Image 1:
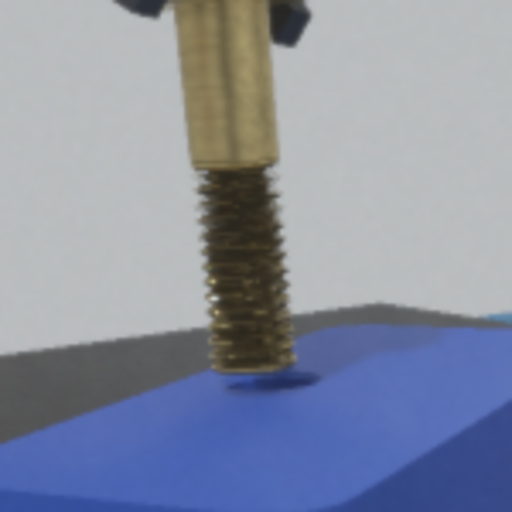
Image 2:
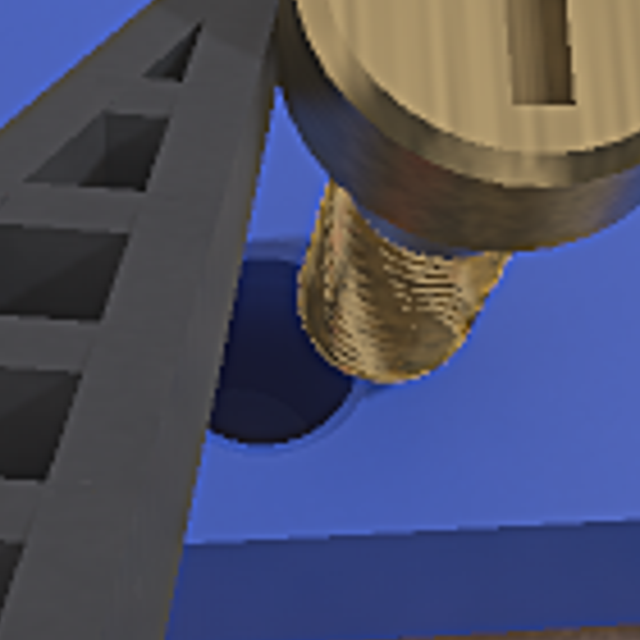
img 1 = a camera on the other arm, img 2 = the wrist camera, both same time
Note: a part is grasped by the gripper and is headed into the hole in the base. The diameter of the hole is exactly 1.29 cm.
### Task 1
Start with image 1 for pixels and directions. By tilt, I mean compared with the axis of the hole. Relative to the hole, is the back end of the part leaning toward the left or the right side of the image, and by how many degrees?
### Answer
Toward the left side, 2 degrees
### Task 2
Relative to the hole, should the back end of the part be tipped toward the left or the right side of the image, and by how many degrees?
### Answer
Toward the right side, 2 degrees
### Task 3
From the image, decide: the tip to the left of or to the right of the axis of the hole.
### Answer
left
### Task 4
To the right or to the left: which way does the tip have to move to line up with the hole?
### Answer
right
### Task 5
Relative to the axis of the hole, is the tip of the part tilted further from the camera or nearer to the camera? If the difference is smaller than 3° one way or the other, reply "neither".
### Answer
neither
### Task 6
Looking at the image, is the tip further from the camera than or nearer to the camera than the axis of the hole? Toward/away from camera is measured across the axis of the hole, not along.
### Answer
nearer
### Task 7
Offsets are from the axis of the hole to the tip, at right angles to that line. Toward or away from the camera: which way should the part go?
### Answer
Away from the camera
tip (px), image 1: (254, 368)
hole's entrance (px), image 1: (270, 380)
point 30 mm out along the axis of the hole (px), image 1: (257, 155)
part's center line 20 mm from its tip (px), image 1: (240, 213)
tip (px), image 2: (386, 299)
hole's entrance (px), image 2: (263, 346)
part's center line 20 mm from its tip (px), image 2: (428, 198)
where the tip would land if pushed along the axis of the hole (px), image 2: (380, 314)
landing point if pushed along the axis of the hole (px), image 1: (255, 391)
